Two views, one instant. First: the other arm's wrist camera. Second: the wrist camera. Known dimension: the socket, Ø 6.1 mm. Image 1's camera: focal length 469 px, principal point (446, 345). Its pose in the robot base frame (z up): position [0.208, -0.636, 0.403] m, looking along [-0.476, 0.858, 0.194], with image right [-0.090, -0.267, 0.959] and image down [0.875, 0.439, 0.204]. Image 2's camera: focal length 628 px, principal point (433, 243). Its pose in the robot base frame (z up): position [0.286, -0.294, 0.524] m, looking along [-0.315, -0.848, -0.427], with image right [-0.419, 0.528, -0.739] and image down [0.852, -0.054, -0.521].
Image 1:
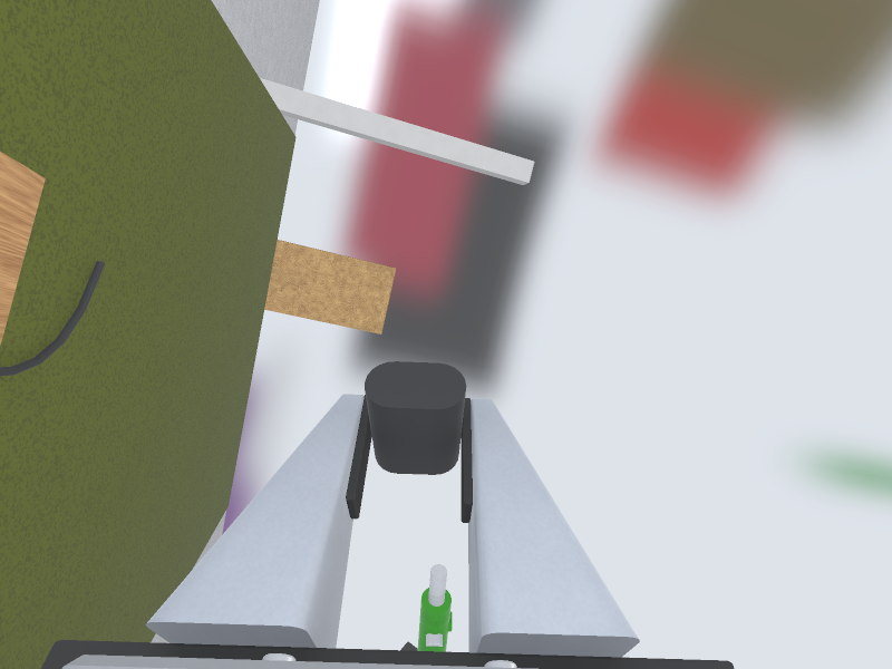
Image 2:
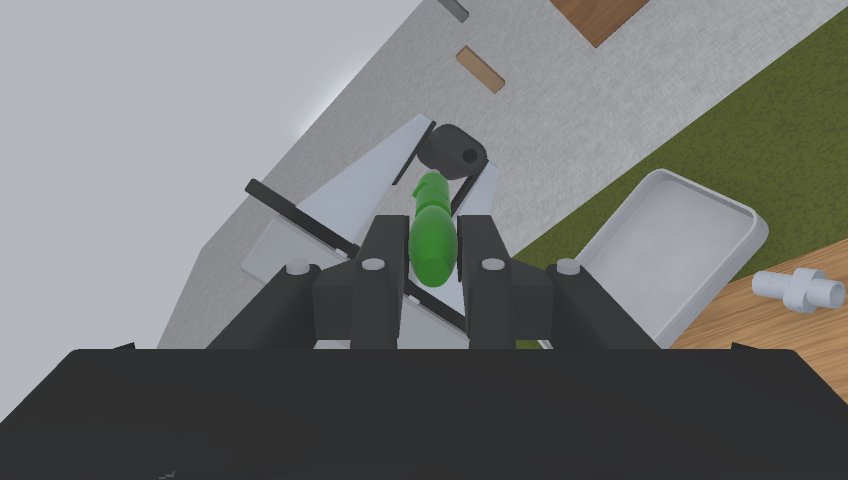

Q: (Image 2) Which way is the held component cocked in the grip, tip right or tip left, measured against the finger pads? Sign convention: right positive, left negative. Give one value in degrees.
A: 0

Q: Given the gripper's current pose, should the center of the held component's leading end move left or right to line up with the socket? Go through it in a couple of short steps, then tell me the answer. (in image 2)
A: Tip at (433, 176), socket at (470, 155)
Gap along the axis ≈ 34.5 mm
Pushed straight in, it lands at (414, 182)
Its miss has a component of 55.3 px left
Scale that way ≈ 2.46 px/mm
Offset = 55.3 / 2.46 = 22.5 mm
Final answer: right

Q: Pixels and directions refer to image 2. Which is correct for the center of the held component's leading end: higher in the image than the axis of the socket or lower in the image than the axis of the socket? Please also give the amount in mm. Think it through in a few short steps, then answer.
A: Tip at (433, 176), socket at (470, 155)
Gap along the axis ≈ 34.5 mm
Pushed straight in, it lands at (414, 182)
Its miss has a component of 28.0 px down in the image
Scale that way ≈ 2.53 px/mm
Offset = 28.0 / 2.53 = 11.1 mm
Final answer: 11.1 mm lower

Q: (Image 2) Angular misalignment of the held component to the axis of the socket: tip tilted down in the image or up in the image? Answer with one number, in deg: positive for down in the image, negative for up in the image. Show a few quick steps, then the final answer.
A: Tip at (433, 176)
50 mm back along its center line: (433, 229)
If it were straight, that would be at (473, 161)
The difference has a component of 67.5 px down in the image
At about 3.8 px/mm, that's 67.5 / 3.8 = 17.8 mm
Its rear end leans asin(17.8 / 50) = 21° that way, so its tip points up in the image
Final answer: -21

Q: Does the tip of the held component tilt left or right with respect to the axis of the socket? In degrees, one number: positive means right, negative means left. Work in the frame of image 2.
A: 11

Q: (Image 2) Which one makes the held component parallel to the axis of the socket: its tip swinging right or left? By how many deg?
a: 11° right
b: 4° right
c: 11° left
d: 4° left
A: c
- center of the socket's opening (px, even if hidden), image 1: (401, 455)
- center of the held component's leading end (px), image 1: (439, 570)
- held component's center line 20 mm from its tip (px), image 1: (435, 613)
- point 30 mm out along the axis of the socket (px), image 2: (492, 146)
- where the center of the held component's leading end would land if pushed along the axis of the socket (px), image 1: (441, 529)

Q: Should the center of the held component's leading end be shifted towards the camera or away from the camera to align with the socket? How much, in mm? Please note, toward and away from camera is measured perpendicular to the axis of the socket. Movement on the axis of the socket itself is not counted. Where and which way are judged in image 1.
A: 22.4 mm away

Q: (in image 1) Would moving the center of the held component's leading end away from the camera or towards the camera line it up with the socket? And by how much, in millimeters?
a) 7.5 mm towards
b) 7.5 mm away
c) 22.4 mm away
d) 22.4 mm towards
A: c

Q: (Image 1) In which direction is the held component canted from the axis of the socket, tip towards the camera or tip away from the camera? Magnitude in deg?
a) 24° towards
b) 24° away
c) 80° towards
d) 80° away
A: b

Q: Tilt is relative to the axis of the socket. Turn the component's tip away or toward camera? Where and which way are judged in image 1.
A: toward

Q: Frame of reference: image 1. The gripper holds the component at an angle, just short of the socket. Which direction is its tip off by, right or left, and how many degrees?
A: Right, 3 degrees

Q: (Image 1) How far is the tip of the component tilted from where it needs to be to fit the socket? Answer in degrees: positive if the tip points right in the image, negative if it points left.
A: +3°
